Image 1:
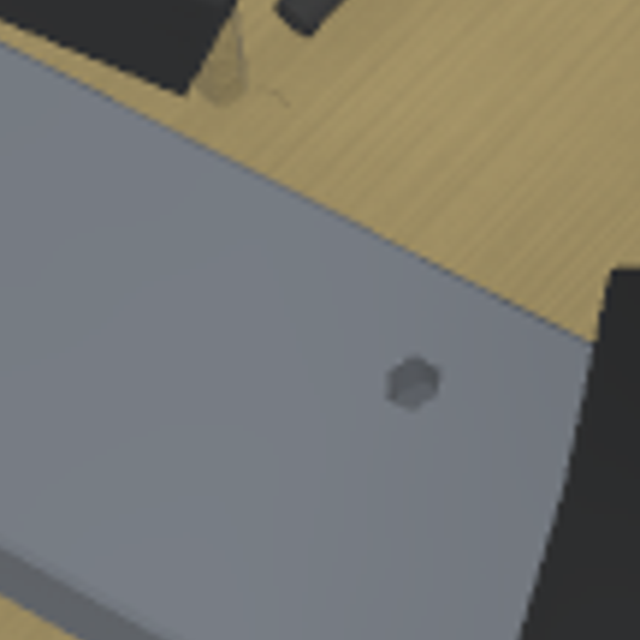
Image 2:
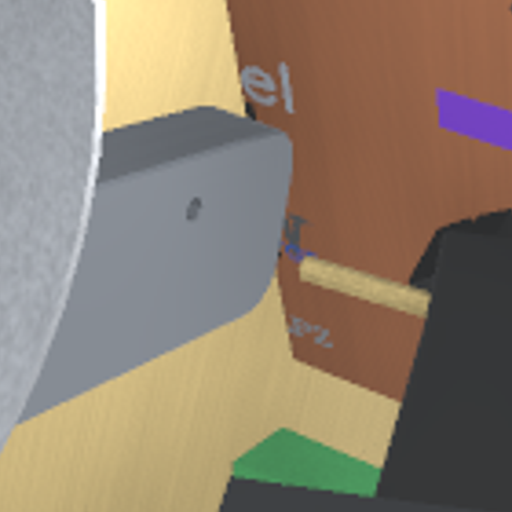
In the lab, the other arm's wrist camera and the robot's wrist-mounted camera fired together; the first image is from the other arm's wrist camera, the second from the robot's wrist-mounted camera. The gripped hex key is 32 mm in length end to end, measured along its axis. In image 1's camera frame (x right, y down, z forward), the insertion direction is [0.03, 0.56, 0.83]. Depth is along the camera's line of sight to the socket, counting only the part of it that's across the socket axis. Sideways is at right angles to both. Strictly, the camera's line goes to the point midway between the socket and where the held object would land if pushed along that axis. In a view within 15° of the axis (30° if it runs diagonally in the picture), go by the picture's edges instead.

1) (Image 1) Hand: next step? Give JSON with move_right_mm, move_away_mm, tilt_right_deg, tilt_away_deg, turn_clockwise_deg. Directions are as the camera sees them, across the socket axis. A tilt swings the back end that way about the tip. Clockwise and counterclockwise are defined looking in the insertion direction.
{"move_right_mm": 4.5, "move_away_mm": -11.0, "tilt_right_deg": -6, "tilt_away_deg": 8, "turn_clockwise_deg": -2}
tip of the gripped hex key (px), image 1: (222, 85)
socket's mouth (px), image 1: (412, 381)
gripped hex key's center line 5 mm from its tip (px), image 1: (217, 49)
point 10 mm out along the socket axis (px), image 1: (387, 312)
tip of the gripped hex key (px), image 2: (302, 266)
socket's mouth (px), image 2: (194, 209)
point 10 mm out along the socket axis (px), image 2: (253, 232)
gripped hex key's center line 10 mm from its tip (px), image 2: (376, 289)
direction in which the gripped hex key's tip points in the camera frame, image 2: [-0.96, -0.25, 0.15]
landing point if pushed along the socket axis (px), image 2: (148, 206)
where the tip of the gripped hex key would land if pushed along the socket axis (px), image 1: (296, 271)
